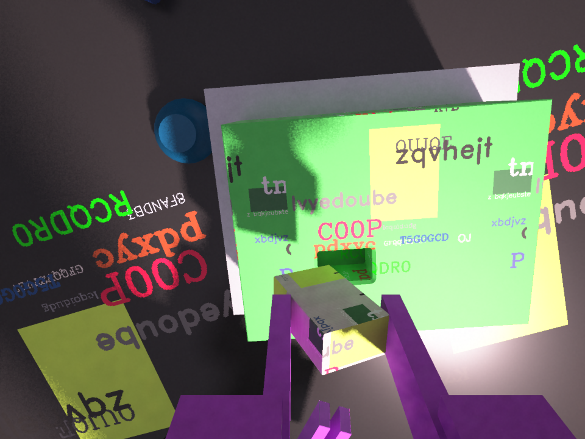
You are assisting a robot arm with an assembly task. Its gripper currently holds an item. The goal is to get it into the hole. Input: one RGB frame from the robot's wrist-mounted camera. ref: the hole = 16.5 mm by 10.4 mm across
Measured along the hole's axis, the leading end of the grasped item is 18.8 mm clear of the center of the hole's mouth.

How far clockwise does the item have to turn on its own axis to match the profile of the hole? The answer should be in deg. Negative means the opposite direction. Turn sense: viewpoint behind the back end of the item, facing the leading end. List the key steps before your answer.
Across its leading end, its midline runs from (273, 293) to (329, 281)
Matched to the hole, that would run from (273, 295) to (329, 279)
So it's rolled about 4° clockwise
Answer: -4
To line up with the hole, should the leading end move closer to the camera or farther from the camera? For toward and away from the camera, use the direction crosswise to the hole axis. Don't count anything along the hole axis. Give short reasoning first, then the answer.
Leading end at (302, 287), hole at (345, 266)
Gap along the axis ≈ 18.8 mm
Pushed straight in, it lands at (301, 259)
Its miss has a component of 15.1 px closer to the camera
Scale that way ≈ 3.1 px/mm
Offset = 15.1 / 3.1 = 4.9 mm
Answer: Farther
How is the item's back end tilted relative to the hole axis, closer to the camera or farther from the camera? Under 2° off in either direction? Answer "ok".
Farther
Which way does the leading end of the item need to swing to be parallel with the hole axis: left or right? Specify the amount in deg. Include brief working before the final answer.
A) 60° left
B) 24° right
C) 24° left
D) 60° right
Leading end at (302, 287)
20 mm back along its center line: (344, 331)
If it were straight, that would be at (304, 331)
The difference has a component of 39.7 px right
At about 4.87 px/mm, that's 39.7 / 4.87 = 8.2 mm
Its back end leans asin(8.2 / 20) = 24° that way, so its leading end points left
Answer: B
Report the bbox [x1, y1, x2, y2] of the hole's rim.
[316, 248, 373, 284]
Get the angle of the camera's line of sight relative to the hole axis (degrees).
24
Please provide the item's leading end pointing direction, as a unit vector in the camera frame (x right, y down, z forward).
[-0.42, -0.31, 0.85]
